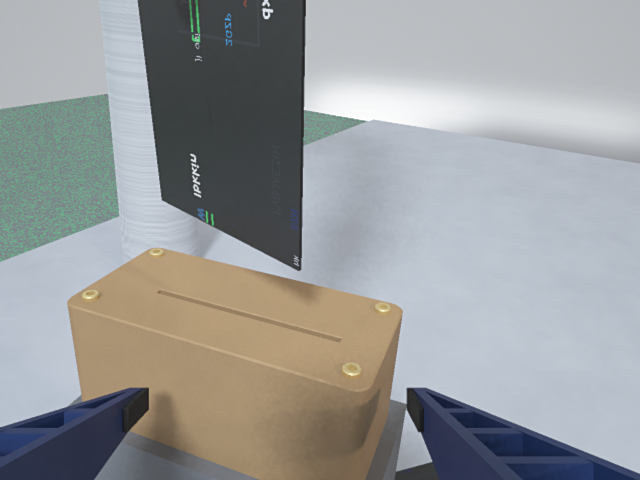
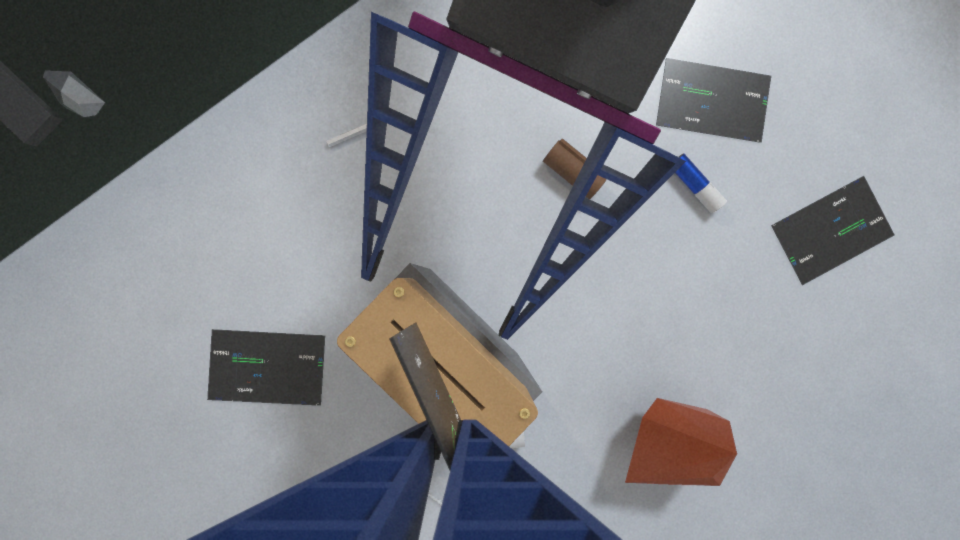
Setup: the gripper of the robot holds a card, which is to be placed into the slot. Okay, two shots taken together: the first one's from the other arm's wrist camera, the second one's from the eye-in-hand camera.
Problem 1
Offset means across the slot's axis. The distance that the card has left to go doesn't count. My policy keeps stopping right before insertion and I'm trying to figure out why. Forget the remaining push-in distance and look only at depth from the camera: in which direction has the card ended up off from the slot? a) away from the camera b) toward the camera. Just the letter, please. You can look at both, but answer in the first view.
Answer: a

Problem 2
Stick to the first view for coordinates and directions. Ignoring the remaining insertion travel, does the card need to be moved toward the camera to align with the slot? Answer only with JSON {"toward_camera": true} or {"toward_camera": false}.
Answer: {"toward_camera": true}

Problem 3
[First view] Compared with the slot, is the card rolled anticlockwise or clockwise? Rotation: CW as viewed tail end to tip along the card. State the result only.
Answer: clockwise

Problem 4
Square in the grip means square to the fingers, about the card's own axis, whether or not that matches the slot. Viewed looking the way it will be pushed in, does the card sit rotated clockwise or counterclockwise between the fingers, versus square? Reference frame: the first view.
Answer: counterclockwise

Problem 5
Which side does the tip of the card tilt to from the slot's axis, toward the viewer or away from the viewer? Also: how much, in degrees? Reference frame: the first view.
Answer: 4° away

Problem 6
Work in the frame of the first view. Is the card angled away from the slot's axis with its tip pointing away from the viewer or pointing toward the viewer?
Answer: away

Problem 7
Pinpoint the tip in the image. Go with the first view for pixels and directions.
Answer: [223, 231]

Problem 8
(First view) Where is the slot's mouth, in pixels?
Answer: [243, 313]

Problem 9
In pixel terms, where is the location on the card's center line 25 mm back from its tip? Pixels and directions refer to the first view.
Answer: [217, 137]

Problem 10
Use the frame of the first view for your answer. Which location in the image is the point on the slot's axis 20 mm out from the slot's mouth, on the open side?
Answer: [244, 247]

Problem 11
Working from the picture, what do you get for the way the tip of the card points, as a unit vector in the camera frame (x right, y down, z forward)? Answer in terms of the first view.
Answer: [-0.03, 0.88, 0.47]

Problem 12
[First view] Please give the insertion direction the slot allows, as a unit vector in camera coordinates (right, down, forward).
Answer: [-0.06, 0.91, 0.40]

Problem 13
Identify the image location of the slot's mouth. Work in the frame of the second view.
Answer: [437, 365]

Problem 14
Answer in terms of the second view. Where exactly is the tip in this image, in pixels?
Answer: [444, 386]

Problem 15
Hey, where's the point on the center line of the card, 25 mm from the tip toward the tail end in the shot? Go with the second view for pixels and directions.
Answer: [444, 399]

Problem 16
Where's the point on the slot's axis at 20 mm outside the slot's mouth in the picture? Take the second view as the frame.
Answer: [434, 374]

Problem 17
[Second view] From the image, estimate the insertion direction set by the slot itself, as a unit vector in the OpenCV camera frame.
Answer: [-0.03, 0.01, 1.00]

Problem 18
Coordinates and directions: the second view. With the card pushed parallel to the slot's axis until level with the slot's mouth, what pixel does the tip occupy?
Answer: [447, 374]

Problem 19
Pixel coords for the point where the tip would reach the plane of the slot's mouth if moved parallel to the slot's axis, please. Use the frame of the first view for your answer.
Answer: [224, 308]
